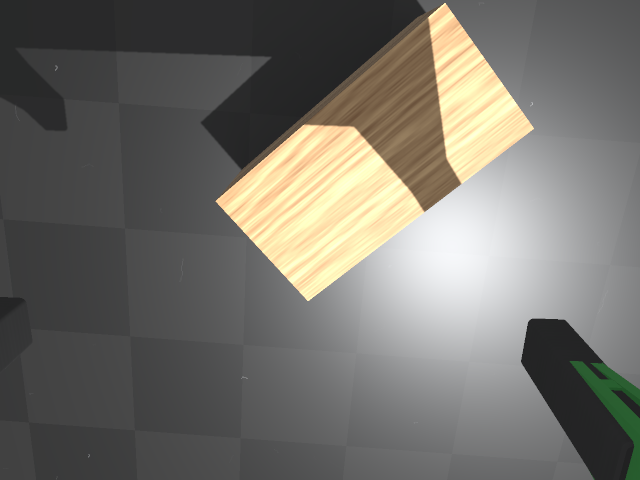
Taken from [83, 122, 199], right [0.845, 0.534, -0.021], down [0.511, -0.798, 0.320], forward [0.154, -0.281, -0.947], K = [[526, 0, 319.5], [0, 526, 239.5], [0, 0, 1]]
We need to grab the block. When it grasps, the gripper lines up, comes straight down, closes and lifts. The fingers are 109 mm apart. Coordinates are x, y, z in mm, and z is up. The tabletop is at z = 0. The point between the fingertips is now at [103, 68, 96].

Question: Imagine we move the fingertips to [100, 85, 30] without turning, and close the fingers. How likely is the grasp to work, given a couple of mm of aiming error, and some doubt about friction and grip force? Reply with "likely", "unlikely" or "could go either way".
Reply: likely

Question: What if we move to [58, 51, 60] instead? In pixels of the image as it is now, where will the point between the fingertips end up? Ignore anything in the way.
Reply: [119, 235]

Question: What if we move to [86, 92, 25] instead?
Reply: [289, 148]

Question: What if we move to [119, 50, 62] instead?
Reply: [302, 347]

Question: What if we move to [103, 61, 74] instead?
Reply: [270, 311]

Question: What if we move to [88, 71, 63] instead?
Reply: [247, 236]

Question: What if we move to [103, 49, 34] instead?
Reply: [265, 286]

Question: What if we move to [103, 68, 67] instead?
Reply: [286, 279]

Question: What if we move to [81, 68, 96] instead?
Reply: [187, 281]
